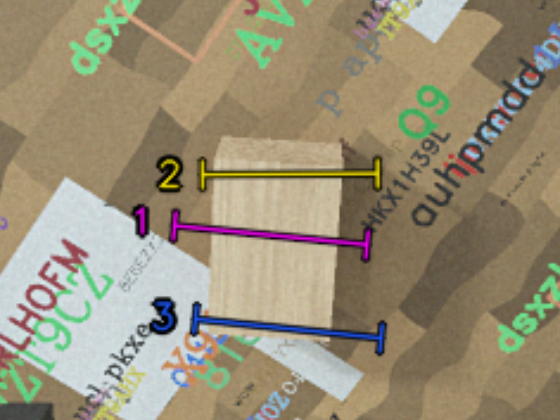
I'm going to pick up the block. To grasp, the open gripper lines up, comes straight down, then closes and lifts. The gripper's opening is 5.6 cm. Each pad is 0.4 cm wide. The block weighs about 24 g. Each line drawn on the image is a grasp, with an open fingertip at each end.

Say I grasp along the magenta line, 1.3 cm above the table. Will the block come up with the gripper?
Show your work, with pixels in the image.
Open fingertips: (174, 225) and (366, 244)
Way in: clear.
The fingers overlap it by 0.9 cm from their tips.
Width at the pads: 3.4 cm
Once gripped, the pads press on it head-on.
Weight: about 24 g
Center of mass: (275, 237), 0.2 cm horizontally from the middle of where it's gripped
The pads can hold that.
Answer: Yes
